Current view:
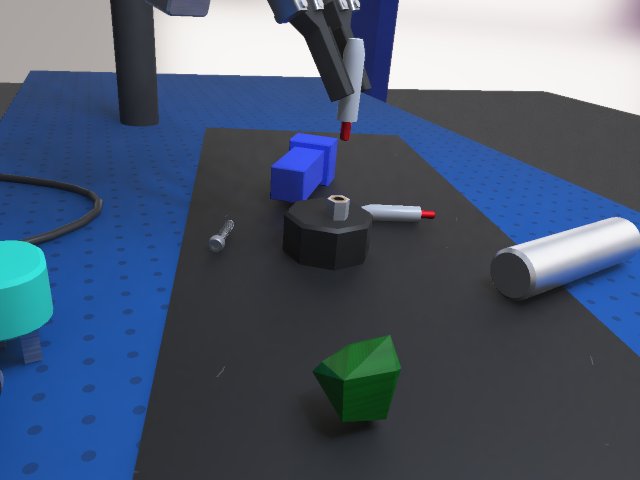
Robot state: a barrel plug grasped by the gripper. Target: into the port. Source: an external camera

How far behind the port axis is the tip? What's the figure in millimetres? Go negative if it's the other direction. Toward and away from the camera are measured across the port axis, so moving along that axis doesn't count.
2

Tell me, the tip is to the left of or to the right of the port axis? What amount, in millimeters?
0 mm

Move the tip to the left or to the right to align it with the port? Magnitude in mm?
0 mm

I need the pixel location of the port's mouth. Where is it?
(338, 198)

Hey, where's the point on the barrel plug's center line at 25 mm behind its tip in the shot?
(349, 93)

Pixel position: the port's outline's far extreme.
(338, 197)

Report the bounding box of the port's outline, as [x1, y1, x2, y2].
[333, 197, 343, 200]

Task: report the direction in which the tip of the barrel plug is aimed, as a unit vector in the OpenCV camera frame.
[-0.09, 0.91, 0.40]

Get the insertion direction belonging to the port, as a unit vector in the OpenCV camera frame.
[-0.08, 0.91, 0.42]

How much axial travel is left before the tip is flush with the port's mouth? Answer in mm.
33 mm

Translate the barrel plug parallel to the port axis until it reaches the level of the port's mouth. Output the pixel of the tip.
(338, 197)

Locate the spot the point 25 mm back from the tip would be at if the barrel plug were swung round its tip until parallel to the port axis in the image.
(349, 93)
